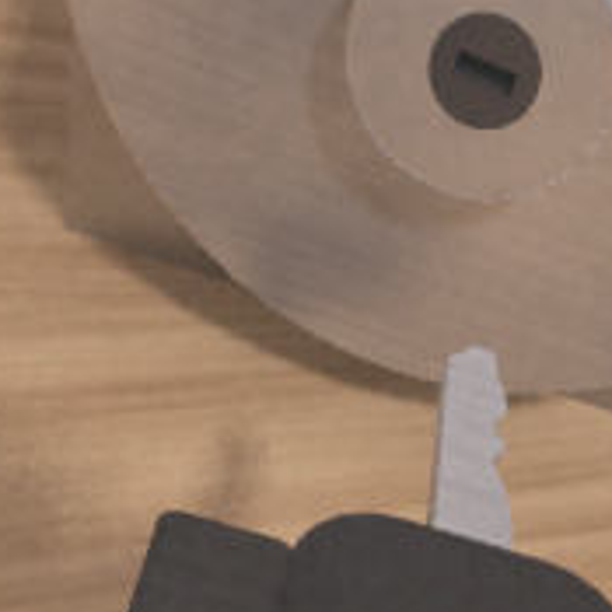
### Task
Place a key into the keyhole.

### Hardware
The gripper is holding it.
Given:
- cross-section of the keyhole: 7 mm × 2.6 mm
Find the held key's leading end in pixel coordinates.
x=480, y=358
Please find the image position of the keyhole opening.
x=485, y=73
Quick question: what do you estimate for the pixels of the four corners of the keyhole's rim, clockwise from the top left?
x=459, y=49, x=518, y=74, x=509, y=97, x=451, y=72
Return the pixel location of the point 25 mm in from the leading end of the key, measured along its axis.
x=468, y=559
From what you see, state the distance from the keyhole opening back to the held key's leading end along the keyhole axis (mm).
41.7 mm
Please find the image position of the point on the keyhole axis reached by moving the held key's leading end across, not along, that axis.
x=466, y=315
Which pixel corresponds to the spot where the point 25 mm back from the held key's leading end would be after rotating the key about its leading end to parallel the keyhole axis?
x=467, y=572
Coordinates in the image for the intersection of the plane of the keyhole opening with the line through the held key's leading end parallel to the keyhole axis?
x=495, y=116
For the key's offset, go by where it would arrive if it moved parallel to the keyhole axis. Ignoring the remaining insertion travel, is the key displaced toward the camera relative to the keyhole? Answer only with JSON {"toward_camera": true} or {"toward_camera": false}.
{"toward_camera": false}
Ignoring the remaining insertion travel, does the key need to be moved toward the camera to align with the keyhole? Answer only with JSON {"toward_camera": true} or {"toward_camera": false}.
{"toward_camera": true}
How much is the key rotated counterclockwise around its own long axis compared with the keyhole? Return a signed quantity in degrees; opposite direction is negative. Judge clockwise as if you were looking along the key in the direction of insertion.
0
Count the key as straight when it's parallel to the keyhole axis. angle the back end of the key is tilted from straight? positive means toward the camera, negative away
+4°
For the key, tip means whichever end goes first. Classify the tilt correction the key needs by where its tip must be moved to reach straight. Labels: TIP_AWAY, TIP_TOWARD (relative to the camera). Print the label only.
TIP_TOWARD
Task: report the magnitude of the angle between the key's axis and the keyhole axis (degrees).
4 degrees
